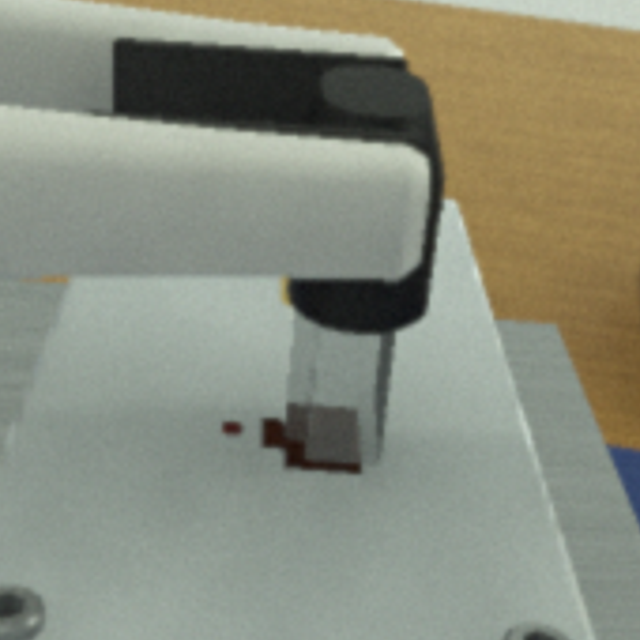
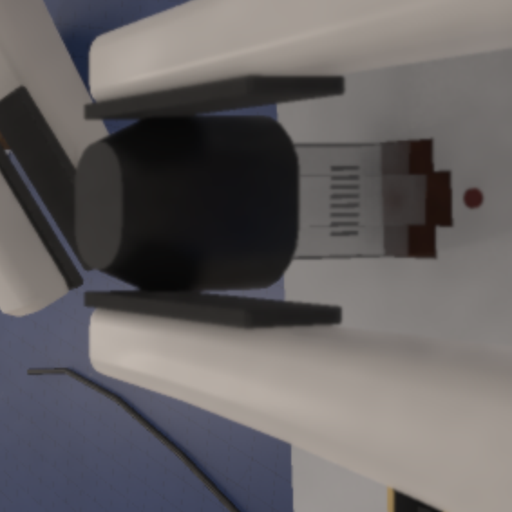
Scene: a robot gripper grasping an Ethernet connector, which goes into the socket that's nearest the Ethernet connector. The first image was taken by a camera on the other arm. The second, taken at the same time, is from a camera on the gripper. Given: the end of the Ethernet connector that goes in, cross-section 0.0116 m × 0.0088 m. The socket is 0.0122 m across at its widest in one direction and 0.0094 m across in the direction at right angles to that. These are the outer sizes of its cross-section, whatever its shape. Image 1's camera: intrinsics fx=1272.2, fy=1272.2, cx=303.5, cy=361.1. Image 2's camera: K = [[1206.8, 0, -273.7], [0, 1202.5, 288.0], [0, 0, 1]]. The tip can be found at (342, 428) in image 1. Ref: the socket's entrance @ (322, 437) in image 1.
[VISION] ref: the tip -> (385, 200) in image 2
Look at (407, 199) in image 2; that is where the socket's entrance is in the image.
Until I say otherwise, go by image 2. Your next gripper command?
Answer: Swing the Ethernet connector's back end 3 deg toward the bottom of the picture, pivoting on its tip. Move the Ethernet connector 1.8 mm nearer to the camera. Then guide it straight in.
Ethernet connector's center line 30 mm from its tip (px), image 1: (372, 128)
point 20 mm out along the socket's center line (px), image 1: (344, 242)
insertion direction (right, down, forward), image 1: [-0.09, 0.88, 0.46]
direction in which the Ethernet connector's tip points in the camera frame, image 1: [-0.07, 0.86, 0.51]
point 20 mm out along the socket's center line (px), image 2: (234, 214)
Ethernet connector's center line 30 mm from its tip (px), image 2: (128, 205)
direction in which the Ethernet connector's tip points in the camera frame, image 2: [0.97, -0.03, 0.23]
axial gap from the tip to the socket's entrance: 1.1 mm
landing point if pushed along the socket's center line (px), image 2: (394, 199)
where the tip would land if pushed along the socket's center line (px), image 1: (340, 438)

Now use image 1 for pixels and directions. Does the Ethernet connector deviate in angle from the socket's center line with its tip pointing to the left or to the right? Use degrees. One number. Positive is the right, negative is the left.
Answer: +1

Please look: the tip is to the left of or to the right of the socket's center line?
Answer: right

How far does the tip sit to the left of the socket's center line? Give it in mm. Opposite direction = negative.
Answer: -1.8
